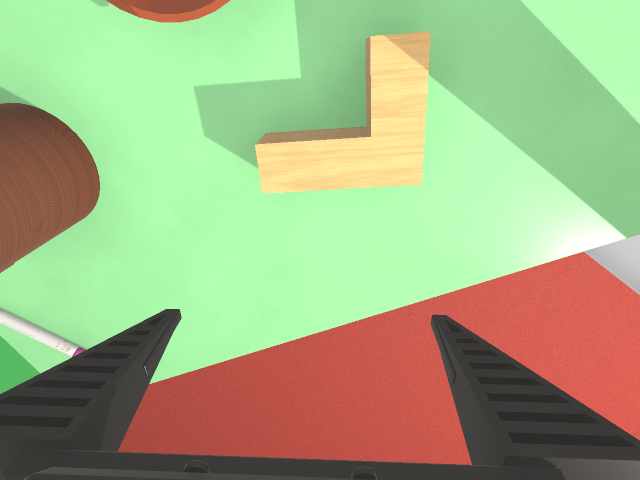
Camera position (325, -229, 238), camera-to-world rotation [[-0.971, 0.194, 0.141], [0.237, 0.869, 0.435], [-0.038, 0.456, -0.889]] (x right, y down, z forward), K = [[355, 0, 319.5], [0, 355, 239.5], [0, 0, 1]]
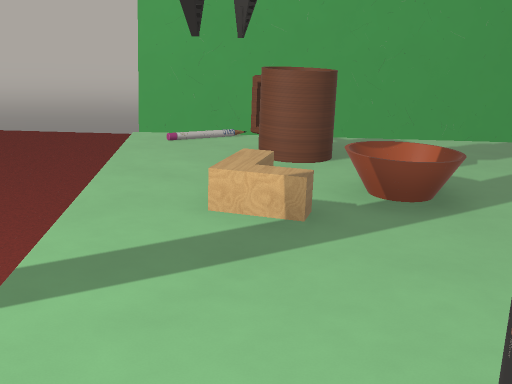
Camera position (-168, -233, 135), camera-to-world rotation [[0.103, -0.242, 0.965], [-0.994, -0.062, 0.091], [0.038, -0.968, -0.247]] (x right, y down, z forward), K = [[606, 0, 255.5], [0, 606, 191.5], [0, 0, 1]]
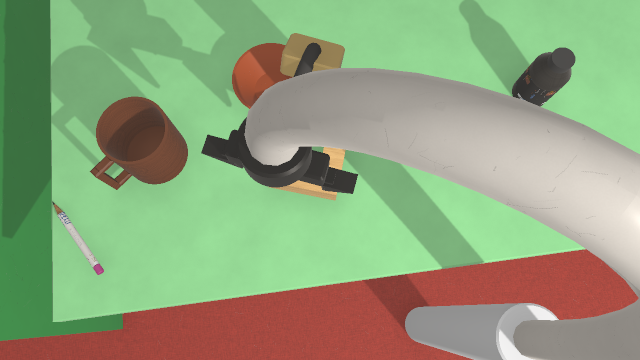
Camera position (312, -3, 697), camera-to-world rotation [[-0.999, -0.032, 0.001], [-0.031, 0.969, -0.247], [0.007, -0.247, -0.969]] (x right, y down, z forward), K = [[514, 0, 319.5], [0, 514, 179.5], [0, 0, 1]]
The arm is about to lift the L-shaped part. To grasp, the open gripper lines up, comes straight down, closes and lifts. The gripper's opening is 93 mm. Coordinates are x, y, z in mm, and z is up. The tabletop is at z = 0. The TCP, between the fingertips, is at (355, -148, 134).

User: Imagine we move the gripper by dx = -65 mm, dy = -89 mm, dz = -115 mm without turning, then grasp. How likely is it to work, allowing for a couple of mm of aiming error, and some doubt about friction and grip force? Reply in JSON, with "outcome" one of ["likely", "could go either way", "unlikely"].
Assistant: {"outcome": "unlikely"}
